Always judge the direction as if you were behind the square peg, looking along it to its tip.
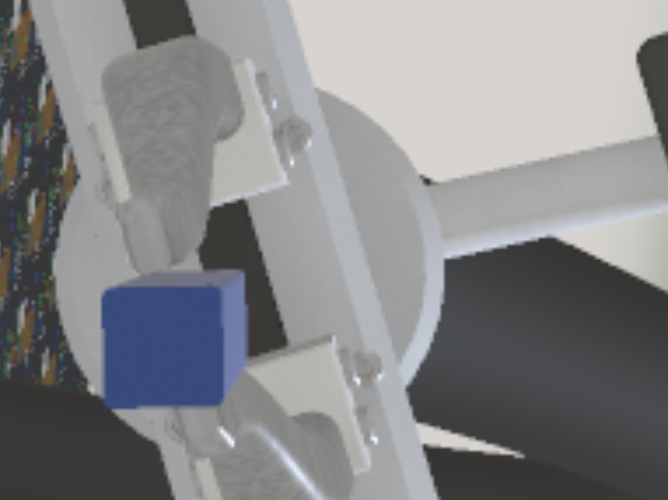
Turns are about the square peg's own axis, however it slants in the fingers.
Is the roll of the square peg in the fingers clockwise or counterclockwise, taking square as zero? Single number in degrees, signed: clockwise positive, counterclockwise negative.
-16
